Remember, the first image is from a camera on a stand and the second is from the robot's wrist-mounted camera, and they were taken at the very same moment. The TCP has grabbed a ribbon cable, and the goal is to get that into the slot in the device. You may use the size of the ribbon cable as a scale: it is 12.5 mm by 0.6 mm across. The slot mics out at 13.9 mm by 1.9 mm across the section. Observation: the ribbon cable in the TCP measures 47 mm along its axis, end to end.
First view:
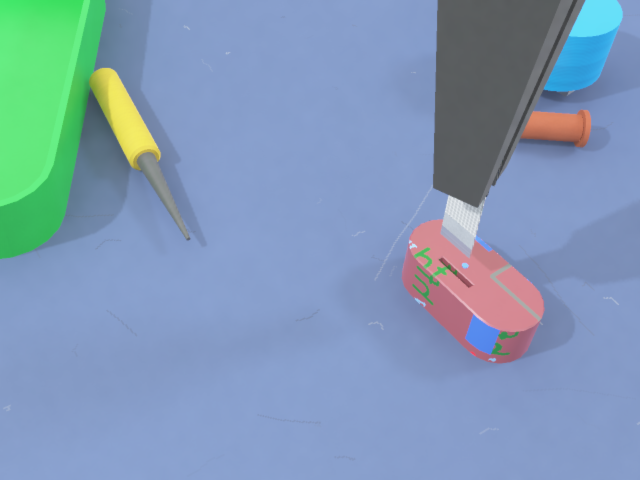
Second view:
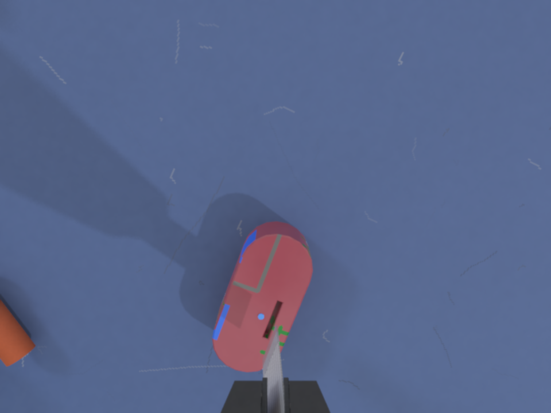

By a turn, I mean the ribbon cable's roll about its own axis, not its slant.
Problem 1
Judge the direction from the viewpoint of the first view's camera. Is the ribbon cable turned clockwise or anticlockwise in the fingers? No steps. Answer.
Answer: Clockwise
